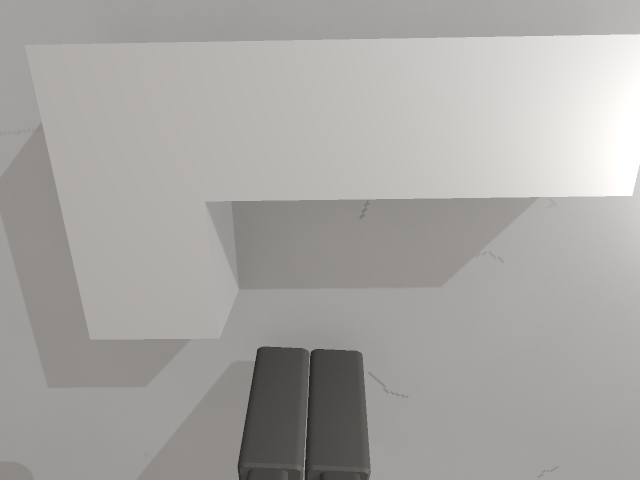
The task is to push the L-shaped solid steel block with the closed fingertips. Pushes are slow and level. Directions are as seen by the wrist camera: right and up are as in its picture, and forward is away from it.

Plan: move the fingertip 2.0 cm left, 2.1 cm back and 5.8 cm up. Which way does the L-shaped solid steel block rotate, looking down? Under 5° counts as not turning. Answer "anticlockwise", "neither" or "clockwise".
clockwise
